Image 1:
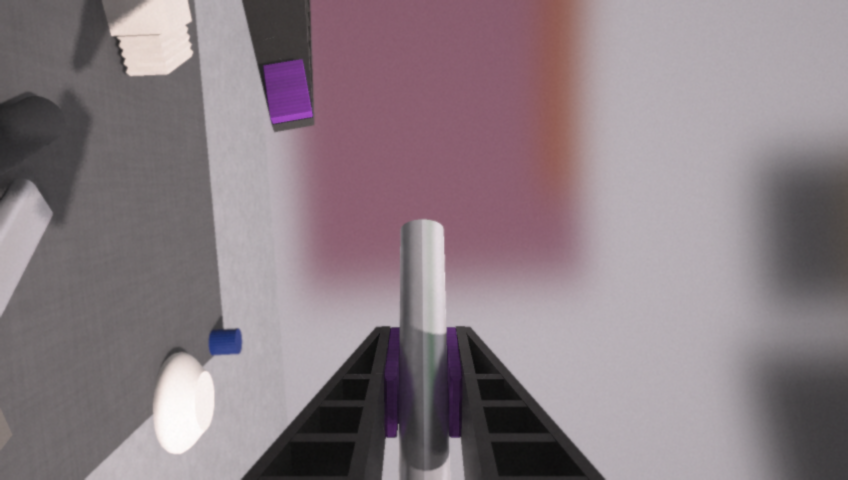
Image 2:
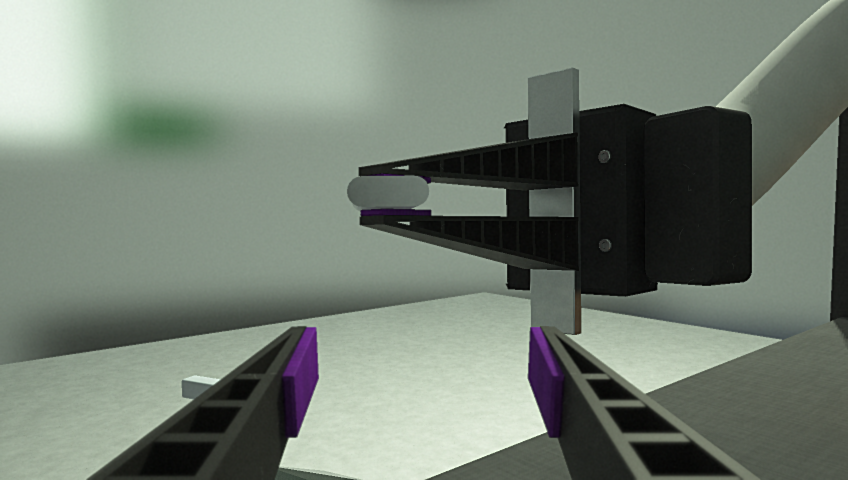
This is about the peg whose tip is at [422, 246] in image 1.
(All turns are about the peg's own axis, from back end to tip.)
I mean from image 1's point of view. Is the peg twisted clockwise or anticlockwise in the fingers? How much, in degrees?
0 degrees
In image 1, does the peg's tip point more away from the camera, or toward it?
away
